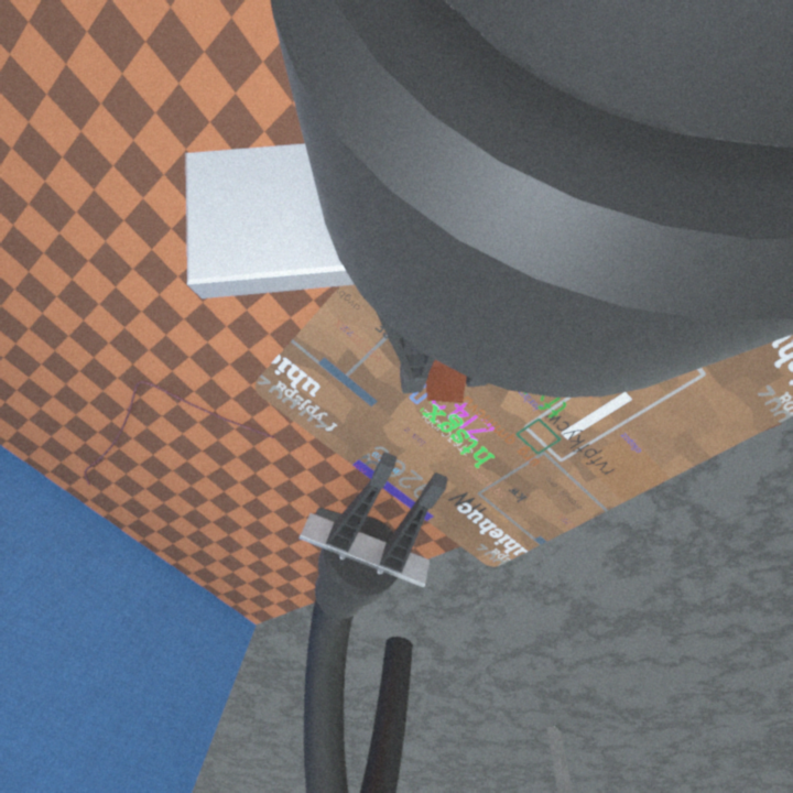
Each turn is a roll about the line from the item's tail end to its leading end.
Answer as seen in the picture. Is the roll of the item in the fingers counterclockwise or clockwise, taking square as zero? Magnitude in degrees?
12.8° clockwise
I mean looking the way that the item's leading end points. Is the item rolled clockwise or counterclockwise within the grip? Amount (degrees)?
12.8° clockwise
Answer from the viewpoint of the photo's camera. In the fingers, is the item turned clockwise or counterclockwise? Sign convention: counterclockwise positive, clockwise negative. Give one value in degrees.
-12.8
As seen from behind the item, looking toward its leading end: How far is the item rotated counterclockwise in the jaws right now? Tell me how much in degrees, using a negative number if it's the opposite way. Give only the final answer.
-12.8
